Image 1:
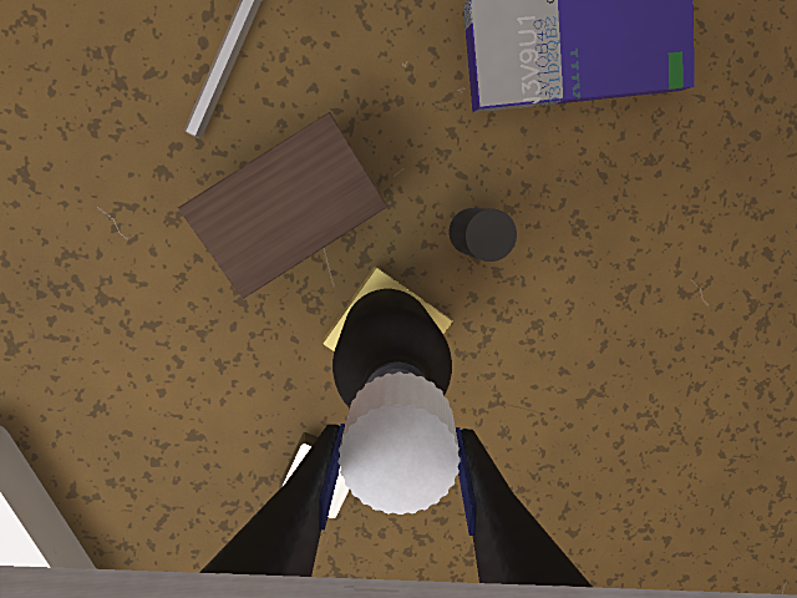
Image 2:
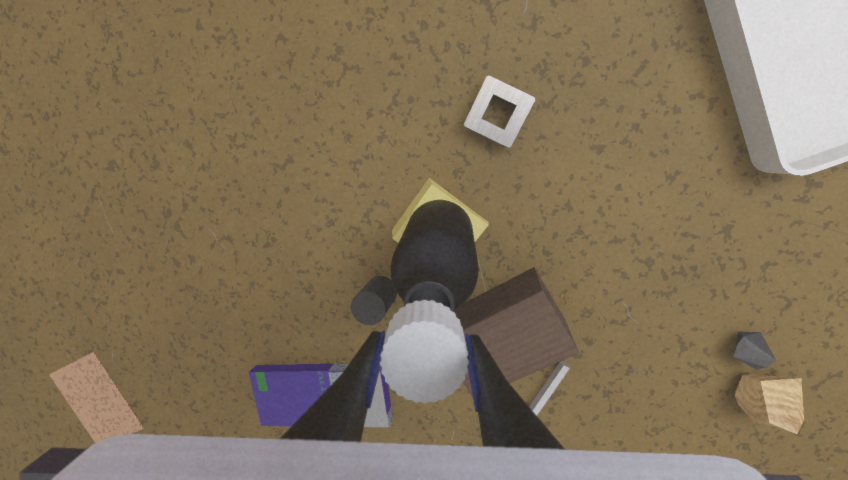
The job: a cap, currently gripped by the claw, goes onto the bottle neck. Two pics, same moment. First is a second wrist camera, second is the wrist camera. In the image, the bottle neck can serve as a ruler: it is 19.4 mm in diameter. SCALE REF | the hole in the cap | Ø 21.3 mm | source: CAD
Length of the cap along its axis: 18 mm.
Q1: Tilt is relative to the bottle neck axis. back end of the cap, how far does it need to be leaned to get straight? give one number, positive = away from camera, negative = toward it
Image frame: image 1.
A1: -6°
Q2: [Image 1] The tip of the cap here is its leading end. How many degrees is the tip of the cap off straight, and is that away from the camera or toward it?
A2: 6°, toward the camera
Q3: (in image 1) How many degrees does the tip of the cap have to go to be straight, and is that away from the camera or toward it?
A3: 6°, away from the camera
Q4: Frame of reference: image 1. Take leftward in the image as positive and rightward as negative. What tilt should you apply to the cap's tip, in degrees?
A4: 5°
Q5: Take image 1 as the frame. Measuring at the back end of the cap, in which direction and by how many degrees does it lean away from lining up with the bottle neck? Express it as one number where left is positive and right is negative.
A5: +5°
